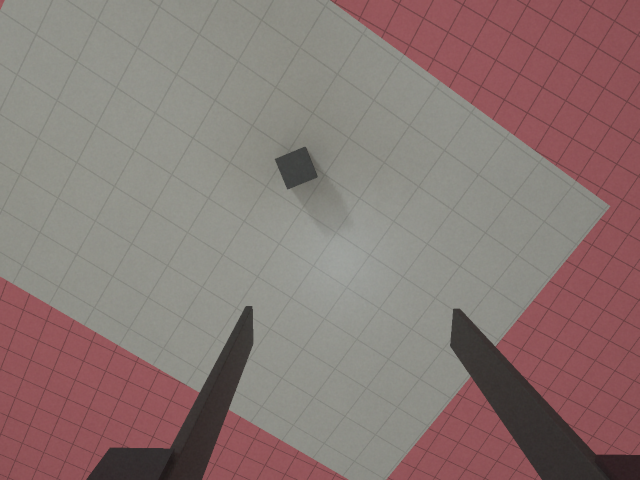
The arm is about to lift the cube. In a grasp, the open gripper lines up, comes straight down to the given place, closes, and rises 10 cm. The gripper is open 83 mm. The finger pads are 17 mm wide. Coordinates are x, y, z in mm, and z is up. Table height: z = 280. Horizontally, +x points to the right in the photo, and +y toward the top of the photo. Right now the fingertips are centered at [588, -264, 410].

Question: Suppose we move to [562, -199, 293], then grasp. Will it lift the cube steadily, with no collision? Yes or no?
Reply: Yes

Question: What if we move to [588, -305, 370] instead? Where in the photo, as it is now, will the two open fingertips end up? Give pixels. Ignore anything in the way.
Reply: [269, 364] and [421, 366]

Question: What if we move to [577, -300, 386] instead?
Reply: [241, 372] and [407, 374]

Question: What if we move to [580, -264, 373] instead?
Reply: [250, 294] and [412, 296]

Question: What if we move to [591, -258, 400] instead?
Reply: [264, 303] and [451, 305]

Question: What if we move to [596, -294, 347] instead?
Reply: [287, 328] and [427, 330]
